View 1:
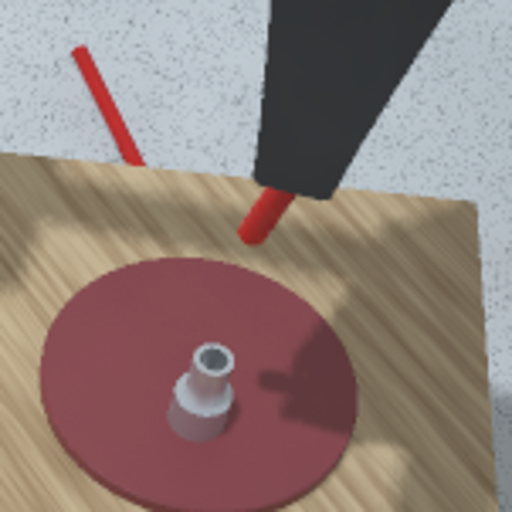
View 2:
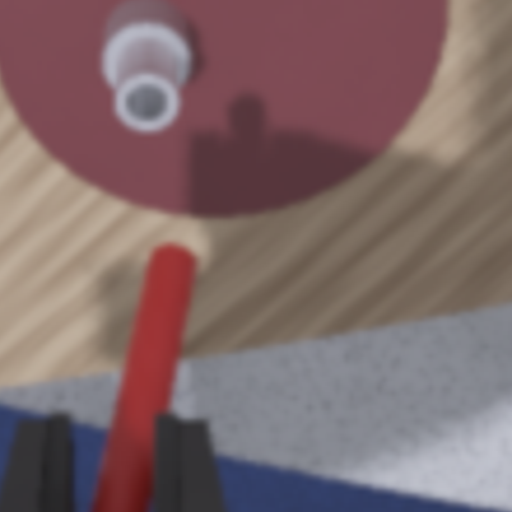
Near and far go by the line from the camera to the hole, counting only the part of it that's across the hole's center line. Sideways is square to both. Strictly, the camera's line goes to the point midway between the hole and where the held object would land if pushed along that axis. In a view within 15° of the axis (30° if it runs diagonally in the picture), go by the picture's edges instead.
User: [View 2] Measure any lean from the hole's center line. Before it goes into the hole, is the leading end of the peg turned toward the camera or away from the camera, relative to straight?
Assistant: toward
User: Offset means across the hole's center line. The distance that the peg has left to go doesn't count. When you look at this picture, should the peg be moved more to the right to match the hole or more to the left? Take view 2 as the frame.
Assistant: left
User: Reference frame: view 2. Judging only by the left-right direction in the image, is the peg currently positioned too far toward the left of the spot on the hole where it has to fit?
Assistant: No
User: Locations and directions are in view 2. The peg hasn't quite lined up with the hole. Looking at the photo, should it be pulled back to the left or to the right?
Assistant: It should be pulled back to the left.
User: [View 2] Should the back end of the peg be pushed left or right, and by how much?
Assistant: Right, 9.4°
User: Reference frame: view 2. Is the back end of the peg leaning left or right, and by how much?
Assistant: Left, 9.4°
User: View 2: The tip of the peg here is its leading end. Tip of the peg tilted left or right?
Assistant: Right
